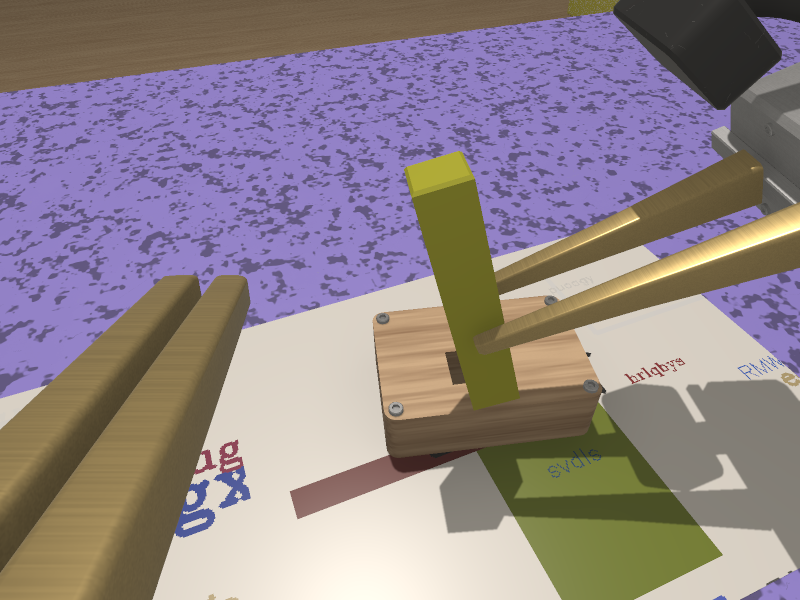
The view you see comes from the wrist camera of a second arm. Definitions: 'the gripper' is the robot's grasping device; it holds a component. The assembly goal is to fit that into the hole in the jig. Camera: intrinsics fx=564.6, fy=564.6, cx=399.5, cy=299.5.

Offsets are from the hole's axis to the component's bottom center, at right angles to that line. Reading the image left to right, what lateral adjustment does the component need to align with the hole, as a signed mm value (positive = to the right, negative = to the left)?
-11.2 mm
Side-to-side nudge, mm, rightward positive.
-11.2 mm
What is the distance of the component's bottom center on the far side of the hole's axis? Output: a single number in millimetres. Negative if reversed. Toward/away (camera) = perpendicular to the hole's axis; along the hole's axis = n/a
-21.4
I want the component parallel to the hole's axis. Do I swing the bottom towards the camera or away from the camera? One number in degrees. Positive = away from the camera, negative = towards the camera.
0
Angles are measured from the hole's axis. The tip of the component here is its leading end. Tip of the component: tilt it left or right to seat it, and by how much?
Left by 14°
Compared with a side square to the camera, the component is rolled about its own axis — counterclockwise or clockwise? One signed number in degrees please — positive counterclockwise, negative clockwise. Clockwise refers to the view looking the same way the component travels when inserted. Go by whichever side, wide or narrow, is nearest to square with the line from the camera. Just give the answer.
+3
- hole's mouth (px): (469, 365)
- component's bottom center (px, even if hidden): (491, 388)
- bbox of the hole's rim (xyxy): [444, 347, 495, 384]
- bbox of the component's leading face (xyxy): [467, 368, 516, 409]
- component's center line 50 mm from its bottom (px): (470, 305)
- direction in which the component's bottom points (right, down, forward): [0.26, 0.74, 0.62]
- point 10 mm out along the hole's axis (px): (470, 352)
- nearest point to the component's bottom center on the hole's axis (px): (471, 349)
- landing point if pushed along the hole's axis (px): (489, 404)
